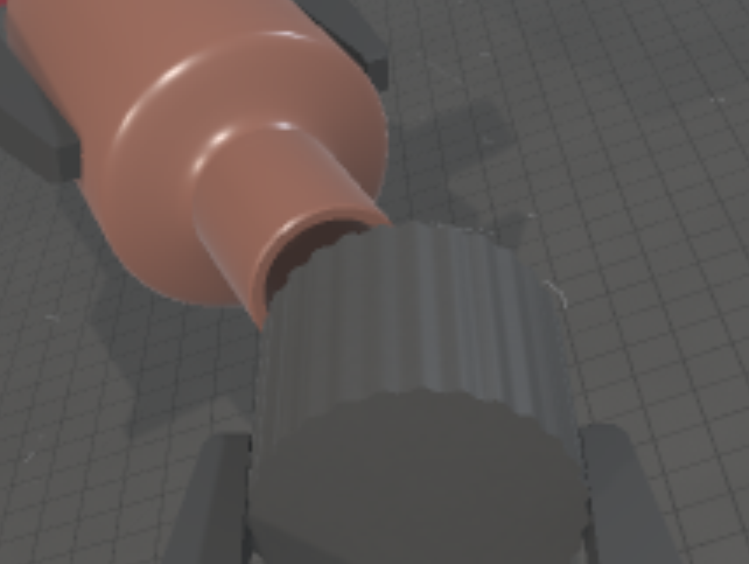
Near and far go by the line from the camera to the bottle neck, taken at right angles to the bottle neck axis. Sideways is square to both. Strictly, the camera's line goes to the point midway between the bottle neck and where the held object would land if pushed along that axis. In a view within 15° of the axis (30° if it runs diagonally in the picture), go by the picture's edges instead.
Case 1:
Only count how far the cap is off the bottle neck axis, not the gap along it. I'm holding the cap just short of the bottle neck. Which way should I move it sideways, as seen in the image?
Left.

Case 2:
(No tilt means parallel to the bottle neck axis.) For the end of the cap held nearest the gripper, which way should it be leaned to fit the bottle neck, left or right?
right

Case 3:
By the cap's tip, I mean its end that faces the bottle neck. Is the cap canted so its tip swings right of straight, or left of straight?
Right

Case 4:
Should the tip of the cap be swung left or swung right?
It should be swung left.

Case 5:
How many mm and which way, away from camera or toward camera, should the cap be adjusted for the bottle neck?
2 mm away from the camera.
